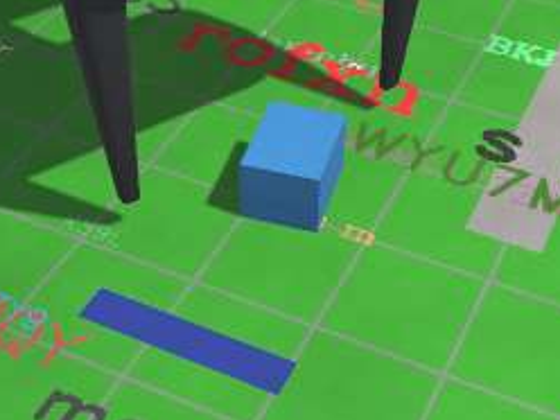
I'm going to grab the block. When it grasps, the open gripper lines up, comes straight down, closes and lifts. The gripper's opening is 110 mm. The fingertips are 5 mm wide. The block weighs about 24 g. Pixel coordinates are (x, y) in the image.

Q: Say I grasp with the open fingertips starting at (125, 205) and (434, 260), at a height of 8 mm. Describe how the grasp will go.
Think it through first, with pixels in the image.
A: Way in: clear.
Between the pads: nothing. They close 8 mm to the side of it.
Answer: The fingers miss it, and close on air.
